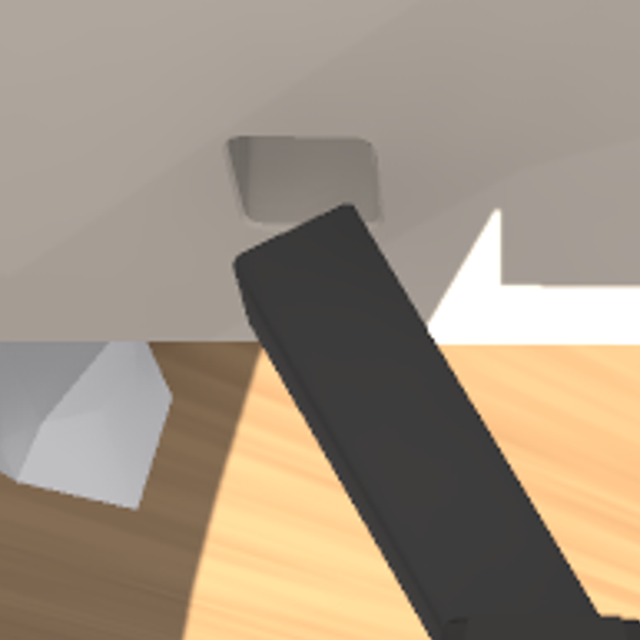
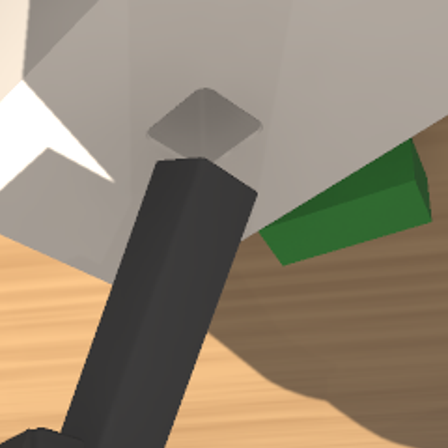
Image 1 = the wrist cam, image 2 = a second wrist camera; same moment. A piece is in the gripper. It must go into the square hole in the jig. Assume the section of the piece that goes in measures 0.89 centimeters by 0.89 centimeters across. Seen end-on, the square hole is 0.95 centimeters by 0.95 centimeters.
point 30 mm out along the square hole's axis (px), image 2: (211, 376)
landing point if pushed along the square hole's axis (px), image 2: (205, 130)
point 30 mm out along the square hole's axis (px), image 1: (291, 598)
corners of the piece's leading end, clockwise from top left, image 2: (153, 160), (203, 156), (261, 193), (209, 195)
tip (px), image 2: (207, 176)

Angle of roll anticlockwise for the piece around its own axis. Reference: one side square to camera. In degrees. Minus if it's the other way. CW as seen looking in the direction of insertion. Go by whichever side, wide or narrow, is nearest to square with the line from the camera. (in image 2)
-36
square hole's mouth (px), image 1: (306, 185)
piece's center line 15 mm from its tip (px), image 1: (406, 447)
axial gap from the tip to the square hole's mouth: 6 mm

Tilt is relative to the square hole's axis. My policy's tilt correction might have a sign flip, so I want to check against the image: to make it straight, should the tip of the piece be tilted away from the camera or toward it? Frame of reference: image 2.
The tip should be tilted away from the camera.

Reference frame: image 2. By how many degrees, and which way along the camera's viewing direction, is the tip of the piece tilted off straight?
20° toward the camera
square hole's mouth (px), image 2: (204, 131)
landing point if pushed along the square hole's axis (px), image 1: (302, 185)
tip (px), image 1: (299, 265)

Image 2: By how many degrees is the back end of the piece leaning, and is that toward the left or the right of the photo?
22°, toward the left.

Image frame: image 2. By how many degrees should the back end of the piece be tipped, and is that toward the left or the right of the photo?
22°, toward the right.

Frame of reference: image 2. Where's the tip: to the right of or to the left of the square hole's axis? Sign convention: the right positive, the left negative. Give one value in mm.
0

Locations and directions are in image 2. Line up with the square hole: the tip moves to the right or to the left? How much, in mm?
0 mm

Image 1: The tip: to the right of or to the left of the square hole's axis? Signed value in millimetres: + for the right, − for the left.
0
